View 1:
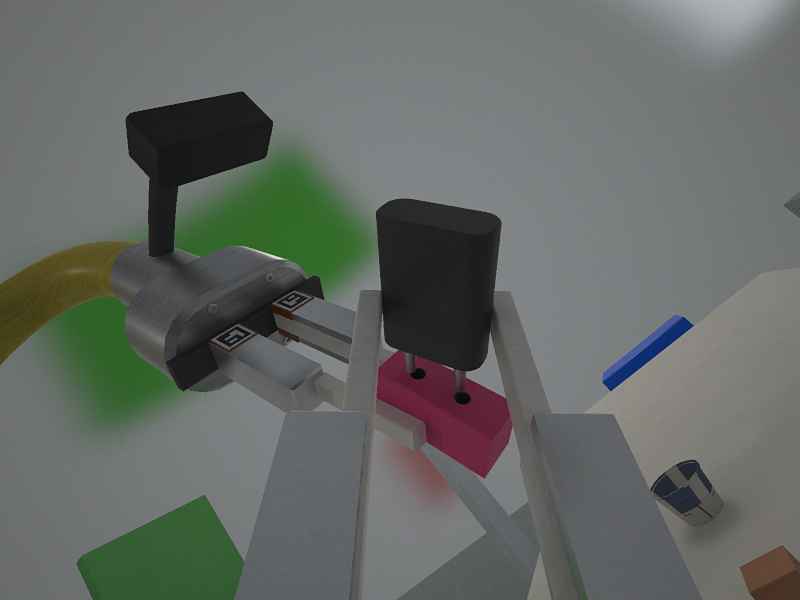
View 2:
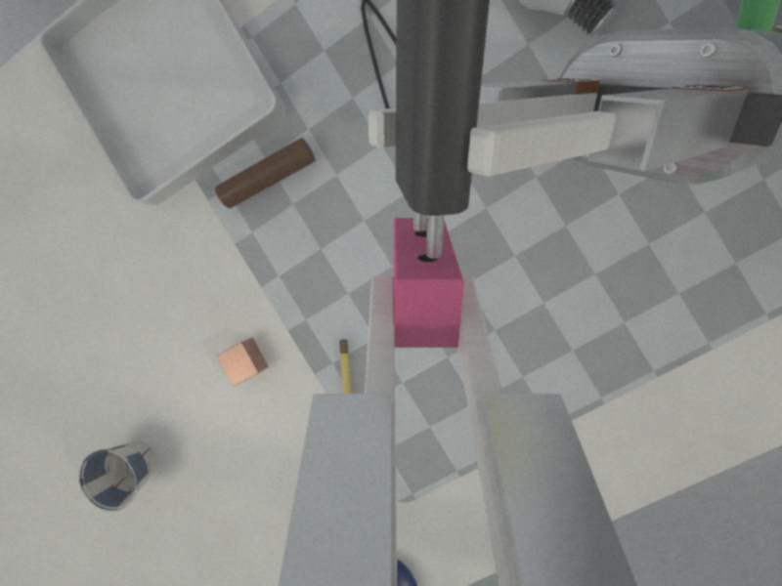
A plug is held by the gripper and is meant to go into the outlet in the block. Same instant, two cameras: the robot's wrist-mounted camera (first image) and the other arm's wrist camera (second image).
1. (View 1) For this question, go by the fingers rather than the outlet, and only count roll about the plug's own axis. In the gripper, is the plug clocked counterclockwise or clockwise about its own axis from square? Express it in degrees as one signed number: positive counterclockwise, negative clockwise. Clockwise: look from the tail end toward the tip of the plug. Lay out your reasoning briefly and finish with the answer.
Across its tip, its midline runs from [405, 368] to [464, 389]
Square in the fingers, that would run from [401, 379] to [466, 377]
So it's rolled about 28° clockwise
So: -28
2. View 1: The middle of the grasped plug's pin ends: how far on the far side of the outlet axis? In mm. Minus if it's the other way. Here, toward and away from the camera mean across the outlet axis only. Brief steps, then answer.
View 1: tip at [434, 378], outlet at [439, 385]
View 2: tip at [426, 241], outlet at [425, 245]
Let g be the gap along the axis, d the offset away from view 1's camera, and s the offset to the right in view 1
s ≈ -2.1 mm
In view 1 it looks 2.3 mm out along the axis: 0.68 g + 0.73 d + 0.01 s = 2.3
In view 2 it looks 1.0 mm out along the axis: 0.92 g - 0.23 d + 0.32 s = 1.0
Solving: g = 2.1 mm, d = 1.2 mm
So: 1.2
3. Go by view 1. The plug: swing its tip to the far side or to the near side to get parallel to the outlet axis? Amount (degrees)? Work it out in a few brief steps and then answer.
If it were straight, the plug would be seen about 44° from end-on
It's seen about 45° from end-on
Its tail end leans 45 - 44 = 1° to the far side, so its tip points to the near side
So: Far side, 1 degree
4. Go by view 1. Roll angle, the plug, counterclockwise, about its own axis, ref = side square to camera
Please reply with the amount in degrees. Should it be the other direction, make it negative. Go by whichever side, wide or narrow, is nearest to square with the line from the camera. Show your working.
Across its tip, its midline runs from [405, 368] to [464, 389]
Square to the camera, that would run from [401, 377] to [466, 379]
So it's rolled about 25° clockwise
So: -25
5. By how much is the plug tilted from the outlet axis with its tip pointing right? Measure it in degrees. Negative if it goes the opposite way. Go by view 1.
2
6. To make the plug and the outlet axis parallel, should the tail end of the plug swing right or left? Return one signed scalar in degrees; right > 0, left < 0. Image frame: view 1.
2
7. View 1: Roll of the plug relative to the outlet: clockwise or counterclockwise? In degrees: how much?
Counterclockwise, 9 degrees
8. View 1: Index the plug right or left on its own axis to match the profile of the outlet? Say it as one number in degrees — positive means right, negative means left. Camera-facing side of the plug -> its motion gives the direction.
-9
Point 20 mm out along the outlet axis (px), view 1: [443, 343]
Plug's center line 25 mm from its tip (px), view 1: [435, 323]
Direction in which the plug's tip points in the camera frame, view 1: [0.03, 0.82, 0.57]
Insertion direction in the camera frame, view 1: [0.00, 0.81, 0.59]
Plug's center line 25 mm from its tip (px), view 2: [430, 158]
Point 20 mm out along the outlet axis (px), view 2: [428, 181]
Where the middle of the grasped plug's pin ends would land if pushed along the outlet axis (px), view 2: [426, 248]
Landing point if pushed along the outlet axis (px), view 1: [433, 382]
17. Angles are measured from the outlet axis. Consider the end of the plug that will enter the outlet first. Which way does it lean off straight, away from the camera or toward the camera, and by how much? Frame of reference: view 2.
Away from the camera, 3°
